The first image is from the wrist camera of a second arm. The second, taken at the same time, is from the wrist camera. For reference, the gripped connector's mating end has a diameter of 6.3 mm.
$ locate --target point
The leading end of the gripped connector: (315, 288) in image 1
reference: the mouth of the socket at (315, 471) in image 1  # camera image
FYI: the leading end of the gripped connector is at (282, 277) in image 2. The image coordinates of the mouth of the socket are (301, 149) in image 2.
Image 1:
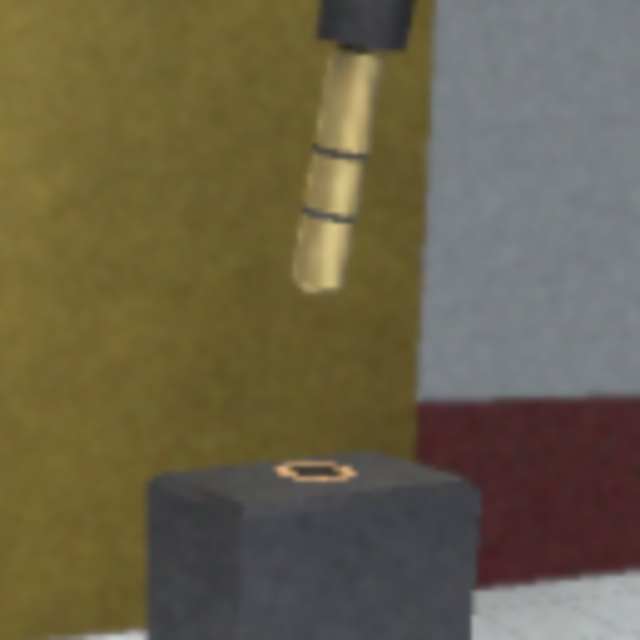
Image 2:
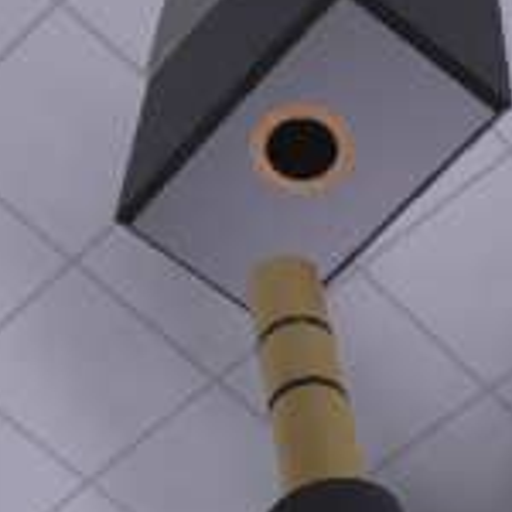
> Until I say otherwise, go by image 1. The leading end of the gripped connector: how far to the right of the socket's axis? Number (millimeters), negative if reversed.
-0.9
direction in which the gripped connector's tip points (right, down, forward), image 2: [-0.17, -0.76, 0.62]
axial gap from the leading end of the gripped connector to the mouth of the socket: 22.7 mm
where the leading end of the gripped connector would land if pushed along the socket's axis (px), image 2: (293, 152)
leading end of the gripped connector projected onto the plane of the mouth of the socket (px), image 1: (308, 471)
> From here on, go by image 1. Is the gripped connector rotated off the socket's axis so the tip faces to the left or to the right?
left
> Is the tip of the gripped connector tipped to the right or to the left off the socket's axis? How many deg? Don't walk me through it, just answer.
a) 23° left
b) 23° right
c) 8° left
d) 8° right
c
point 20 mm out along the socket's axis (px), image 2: (292, 257)
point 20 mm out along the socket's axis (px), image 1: (322, 310)
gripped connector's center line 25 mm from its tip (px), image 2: (323, 481)
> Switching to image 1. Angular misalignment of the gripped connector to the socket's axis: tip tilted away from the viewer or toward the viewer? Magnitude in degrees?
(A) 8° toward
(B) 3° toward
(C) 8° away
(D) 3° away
C
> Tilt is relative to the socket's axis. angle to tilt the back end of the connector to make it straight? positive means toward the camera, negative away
-8°
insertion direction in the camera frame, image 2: [-0.01, -0.70, 0.72]
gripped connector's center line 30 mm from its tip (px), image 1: (359, 44)
